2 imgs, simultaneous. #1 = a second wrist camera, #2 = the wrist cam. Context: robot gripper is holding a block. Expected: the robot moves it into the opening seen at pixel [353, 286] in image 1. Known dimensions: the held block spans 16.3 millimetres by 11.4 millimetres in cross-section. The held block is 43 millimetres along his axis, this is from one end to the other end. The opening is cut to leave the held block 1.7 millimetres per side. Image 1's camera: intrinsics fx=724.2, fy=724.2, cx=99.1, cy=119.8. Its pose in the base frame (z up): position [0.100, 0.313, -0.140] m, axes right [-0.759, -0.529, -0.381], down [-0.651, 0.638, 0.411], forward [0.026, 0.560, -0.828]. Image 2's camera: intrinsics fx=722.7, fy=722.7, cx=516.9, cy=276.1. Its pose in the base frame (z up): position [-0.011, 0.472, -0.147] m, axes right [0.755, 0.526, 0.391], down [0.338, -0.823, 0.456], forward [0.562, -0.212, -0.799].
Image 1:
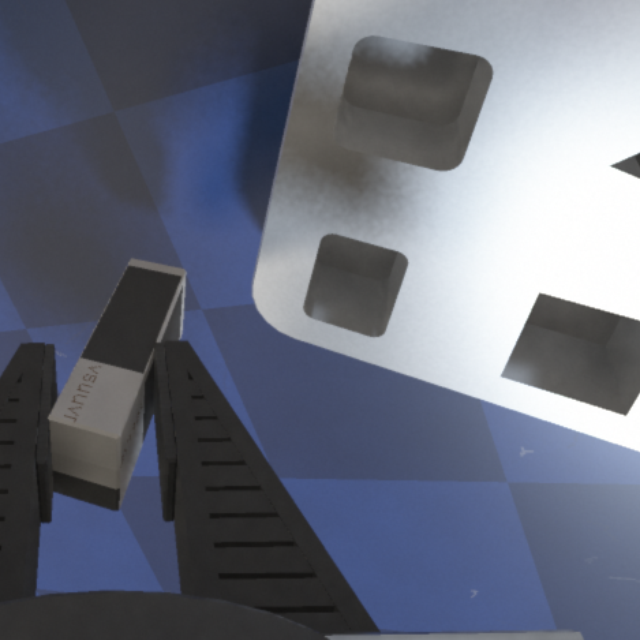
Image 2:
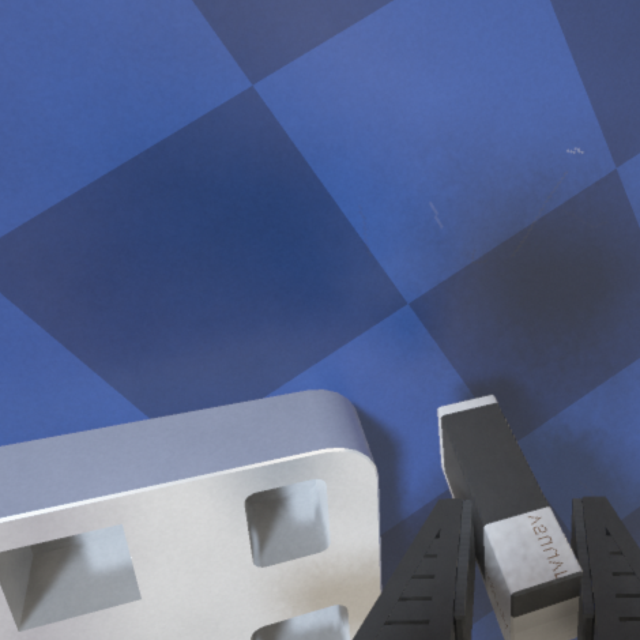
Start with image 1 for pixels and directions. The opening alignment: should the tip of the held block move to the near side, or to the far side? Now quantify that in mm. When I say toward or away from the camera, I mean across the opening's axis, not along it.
18.0 mm to the near side
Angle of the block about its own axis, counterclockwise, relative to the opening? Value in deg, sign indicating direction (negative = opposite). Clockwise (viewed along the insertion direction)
5
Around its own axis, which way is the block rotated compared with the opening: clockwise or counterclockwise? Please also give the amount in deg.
5 deg counterclockwise
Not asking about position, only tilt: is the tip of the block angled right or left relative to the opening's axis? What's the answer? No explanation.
Left
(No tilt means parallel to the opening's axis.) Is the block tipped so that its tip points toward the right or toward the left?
Its tip points toward the left.
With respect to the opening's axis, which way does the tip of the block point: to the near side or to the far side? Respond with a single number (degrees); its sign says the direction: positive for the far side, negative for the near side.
2
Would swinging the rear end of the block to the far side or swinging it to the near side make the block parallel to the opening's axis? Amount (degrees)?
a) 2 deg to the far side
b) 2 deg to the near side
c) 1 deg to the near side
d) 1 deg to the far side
a
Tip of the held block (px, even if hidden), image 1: [156, 295]
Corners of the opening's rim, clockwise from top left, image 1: [323, 230], [411, 255], [382, 340], [300, 314]
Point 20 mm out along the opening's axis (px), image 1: [341, 363]
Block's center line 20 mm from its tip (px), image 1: [127, 363]
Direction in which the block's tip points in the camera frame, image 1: [0.33, -0.40, 0.86]
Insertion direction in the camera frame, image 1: [0.38, -0.41, 0.83]
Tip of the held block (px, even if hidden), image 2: [467, 430]
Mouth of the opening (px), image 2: [289, 524]
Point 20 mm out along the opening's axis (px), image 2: [305, 610]
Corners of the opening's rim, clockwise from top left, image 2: [242, 495], [325, 476], [331, 549], [253, 570]
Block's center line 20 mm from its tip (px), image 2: [499, 506]
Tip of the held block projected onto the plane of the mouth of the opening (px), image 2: [464, 425]
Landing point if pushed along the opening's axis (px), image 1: [159, 290]
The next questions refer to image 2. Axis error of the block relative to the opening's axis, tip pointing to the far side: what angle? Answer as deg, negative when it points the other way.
-1
